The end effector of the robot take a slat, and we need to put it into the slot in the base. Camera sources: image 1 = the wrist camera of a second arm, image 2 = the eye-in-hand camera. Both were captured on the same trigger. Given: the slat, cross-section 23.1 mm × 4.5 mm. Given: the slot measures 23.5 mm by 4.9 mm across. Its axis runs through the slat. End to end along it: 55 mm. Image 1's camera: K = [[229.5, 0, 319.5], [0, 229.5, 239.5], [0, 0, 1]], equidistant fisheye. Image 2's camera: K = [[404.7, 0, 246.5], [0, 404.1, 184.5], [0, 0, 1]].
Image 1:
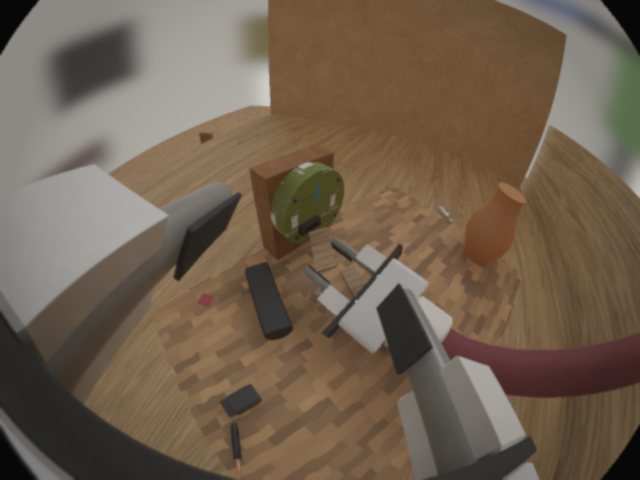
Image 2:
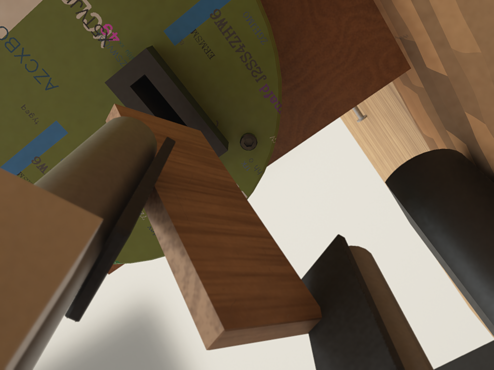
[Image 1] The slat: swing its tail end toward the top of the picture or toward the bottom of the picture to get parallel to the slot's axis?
Up

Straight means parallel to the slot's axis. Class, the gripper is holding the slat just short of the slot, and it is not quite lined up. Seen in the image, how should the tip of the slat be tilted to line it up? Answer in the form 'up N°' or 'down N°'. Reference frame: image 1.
down 32°

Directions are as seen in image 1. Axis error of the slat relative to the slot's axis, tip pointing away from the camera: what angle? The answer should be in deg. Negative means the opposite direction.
+15

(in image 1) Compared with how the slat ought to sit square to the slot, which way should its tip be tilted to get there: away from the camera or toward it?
Toward it

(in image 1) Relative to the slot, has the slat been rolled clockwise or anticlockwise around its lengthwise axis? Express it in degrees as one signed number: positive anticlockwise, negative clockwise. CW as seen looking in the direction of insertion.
+22

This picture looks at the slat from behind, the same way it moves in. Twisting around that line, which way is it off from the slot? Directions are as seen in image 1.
Counterclockwise.

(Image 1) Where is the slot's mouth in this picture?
(311, 227)

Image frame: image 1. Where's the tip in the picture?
(318, 230)

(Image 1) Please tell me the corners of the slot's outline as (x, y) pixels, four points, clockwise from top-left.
(304, 229), (318, 221), (318, 224), (304, 232)

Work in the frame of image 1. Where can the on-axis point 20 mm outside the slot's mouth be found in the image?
(323, 235)

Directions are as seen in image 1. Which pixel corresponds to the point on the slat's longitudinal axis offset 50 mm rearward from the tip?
(325, 265)

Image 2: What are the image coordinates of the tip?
(156, 125)

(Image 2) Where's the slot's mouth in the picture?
(168, 117)

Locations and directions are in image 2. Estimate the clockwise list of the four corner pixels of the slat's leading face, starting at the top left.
(114, 102), (200, 130), (191, 144), (105, 120)

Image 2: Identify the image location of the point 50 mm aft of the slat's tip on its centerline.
(258, 304)

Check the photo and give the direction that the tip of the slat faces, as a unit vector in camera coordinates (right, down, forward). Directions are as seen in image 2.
[-0.46, -0.65, 0.61]

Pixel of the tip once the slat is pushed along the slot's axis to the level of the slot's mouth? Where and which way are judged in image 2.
(164, 114)

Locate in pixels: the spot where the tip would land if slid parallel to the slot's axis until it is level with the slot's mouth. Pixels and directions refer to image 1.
(312, 226)
